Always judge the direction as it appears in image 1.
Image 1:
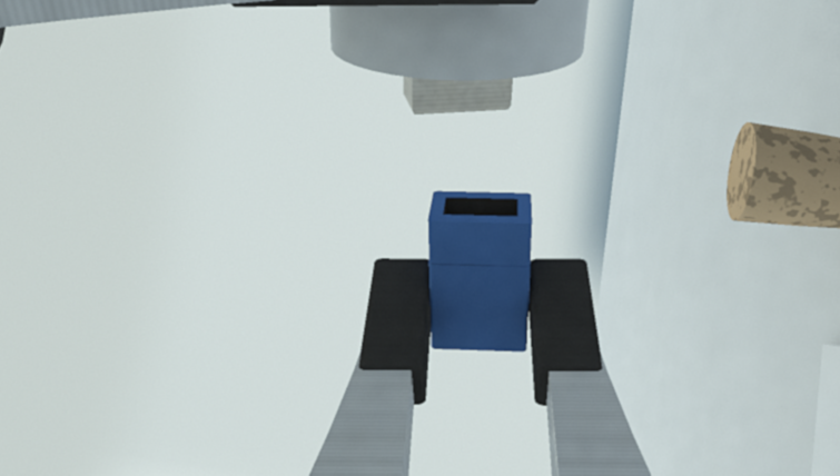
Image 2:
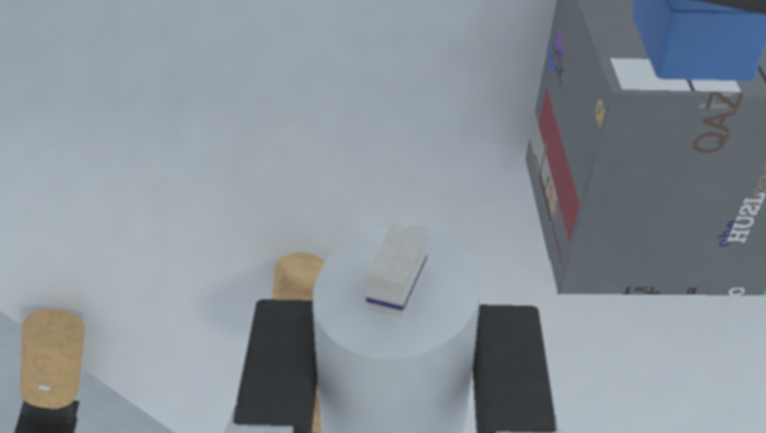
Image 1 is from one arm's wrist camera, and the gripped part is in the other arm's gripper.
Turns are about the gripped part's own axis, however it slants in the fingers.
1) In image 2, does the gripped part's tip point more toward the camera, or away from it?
toward

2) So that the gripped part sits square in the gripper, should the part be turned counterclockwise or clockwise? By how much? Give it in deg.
clockwise, 17.2°
